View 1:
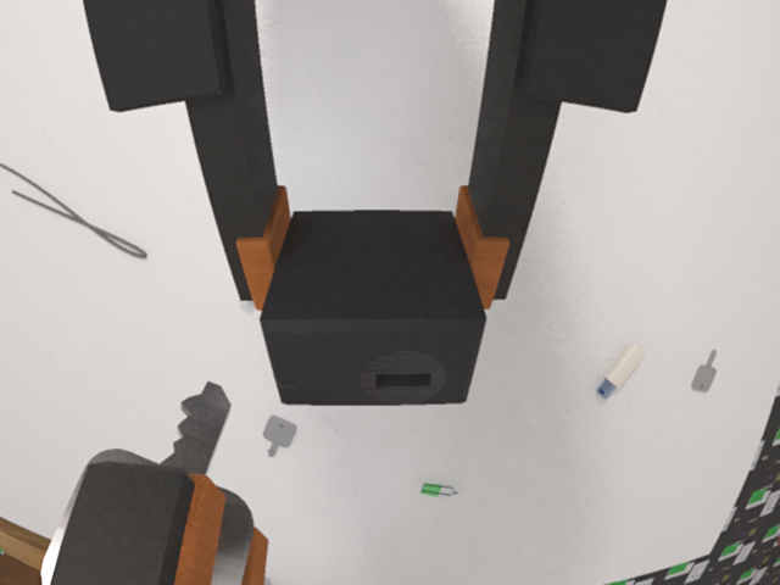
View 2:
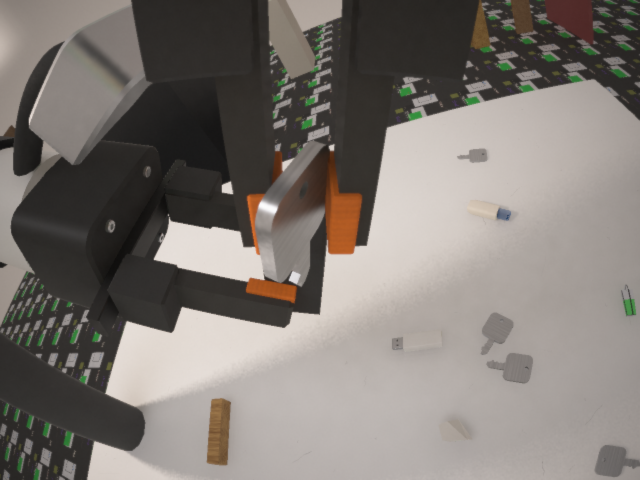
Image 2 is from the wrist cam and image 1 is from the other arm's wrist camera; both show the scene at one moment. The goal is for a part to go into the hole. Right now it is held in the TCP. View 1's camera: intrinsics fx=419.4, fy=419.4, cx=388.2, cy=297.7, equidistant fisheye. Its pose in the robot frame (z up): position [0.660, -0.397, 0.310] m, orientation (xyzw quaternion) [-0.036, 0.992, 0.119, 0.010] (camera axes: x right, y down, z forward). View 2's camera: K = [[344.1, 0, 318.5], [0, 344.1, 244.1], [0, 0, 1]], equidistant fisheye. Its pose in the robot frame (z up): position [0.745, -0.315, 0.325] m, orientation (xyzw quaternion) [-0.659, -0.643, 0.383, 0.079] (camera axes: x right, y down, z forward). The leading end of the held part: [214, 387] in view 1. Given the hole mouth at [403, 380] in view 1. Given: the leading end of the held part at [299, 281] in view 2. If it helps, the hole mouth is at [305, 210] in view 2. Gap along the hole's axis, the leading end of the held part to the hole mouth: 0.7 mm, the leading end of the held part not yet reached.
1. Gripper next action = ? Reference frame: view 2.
Tilt the part's rear end 6.3 degrees away from the camera, pivoting on its leading end. Roll it 20.3 degrees counterclockwise, as seen from its rear end. Move the part 0.19 cm right and 3.37 cm away from the camera. Then slide it straight in.
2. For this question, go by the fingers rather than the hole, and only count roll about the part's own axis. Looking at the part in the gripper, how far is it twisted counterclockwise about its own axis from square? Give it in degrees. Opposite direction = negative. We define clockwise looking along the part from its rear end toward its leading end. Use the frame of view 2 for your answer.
-27.2
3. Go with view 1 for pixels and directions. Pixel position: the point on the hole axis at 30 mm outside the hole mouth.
[415, 554]
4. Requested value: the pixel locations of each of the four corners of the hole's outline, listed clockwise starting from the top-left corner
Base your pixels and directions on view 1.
[375, 374], [431, 373], [429, 385], [375, 386]
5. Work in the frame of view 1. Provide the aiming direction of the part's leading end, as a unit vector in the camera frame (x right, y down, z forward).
[0.08, -0.63, 0.77]
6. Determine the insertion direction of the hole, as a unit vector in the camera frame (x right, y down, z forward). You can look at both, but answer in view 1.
[-0.03, -0.63, 0.77]
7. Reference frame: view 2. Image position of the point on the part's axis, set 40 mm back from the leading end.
[296, 188]
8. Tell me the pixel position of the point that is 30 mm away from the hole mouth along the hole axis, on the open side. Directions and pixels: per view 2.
[306, 140]
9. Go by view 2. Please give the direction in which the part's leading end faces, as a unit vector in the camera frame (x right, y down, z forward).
[-0.03, 0.59, 0.81]
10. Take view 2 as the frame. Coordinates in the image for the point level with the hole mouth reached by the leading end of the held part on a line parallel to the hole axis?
[299, 282]
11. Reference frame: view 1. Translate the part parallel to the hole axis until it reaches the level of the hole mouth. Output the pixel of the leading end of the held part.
[214, 384]
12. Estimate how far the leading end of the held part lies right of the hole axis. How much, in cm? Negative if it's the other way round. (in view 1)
-3.26
